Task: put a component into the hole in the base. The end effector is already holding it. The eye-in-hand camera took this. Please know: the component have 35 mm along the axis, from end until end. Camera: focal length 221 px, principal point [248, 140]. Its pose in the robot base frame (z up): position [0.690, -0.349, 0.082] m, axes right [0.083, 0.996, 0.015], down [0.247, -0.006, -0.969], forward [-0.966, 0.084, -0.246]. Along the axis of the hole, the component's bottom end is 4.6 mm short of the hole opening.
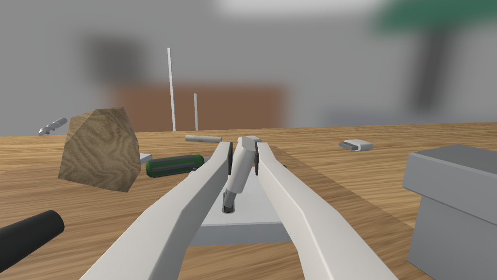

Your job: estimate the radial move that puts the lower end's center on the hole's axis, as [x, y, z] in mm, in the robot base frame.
[-1.7, 0.0, 0.0]

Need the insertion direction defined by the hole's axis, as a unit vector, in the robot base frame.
[0.00, 0.00, -1.00]

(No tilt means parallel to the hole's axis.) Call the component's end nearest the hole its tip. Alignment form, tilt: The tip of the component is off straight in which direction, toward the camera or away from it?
The tip is off straight by 3° away from the camera.

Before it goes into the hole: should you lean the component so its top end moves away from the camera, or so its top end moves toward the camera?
away

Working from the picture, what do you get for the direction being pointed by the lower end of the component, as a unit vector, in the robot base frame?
[-0.05, -0.32, -0.95]

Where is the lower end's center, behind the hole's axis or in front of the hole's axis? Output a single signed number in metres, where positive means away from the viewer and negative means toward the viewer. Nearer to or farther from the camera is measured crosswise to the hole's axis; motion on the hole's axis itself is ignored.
-0.0017

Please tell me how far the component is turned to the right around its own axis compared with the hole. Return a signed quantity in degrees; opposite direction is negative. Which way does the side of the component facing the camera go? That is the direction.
-3

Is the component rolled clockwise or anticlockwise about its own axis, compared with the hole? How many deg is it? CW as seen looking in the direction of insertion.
3° clockwise
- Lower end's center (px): [228, 196]
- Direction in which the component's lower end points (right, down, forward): [-0.34, 0.91, 0.25]
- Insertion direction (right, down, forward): [-0.01, 0.97, 0.25]
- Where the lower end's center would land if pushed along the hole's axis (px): [228, 202]
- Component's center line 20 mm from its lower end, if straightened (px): [228, 164]
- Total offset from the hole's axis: 0.0017 m
